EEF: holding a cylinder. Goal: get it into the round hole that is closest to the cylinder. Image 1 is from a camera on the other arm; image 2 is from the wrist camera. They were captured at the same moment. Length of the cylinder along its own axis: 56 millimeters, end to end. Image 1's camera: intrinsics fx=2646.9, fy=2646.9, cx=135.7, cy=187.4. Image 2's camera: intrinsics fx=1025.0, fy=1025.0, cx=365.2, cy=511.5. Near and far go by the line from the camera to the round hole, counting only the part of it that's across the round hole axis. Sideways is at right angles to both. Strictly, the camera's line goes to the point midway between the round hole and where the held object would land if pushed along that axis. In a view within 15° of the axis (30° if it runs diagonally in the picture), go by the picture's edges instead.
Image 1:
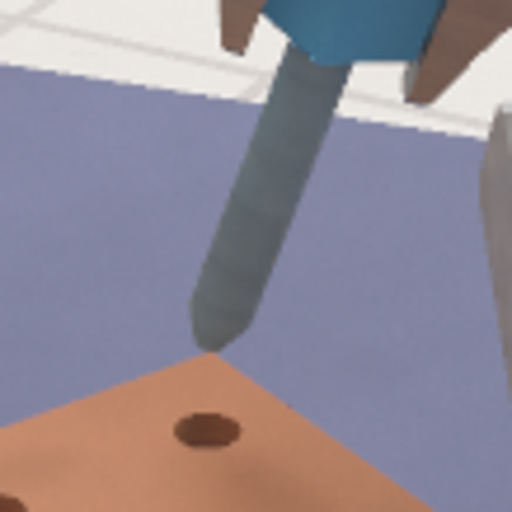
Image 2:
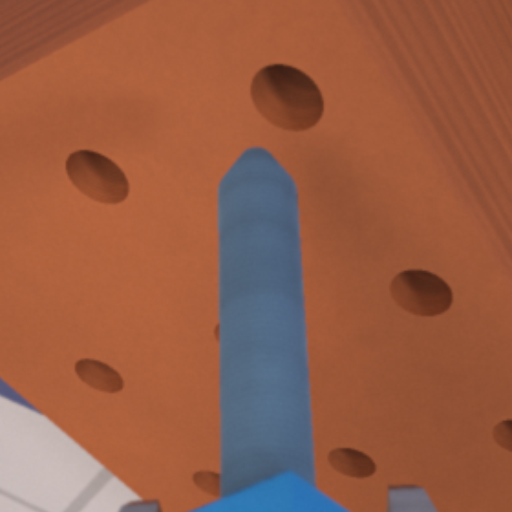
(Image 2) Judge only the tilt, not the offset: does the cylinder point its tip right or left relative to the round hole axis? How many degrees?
18° left
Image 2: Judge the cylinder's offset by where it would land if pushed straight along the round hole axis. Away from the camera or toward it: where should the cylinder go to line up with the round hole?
Away from it
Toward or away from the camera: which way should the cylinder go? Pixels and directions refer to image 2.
Away from the camera
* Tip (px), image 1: [207, 344]
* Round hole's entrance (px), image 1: [207, 430]
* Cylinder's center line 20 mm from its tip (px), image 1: [266, 193]
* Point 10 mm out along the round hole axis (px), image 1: [206, 354]
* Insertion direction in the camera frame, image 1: [0.02, 0.89, 0.45]
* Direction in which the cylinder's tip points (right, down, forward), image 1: [-0.30, 0.84, 0.46]
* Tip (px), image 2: [256, 160]
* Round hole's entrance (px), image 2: [287, 98]
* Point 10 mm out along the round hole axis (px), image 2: [257, 163]
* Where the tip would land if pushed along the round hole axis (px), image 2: [288, 90]
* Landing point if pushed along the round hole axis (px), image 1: [208, 426]
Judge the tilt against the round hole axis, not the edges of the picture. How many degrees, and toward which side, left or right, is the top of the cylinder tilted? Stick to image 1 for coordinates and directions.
19 degrees, right
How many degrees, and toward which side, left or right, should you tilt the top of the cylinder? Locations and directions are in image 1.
19 degrees, left
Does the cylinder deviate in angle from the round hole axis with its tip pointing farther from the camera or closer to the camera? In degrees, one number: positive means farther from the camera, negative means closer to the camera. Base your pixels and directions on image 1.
1
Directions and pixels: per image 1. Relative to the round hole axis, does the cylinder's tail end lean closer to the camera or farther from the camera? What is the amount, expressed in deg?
1° closer
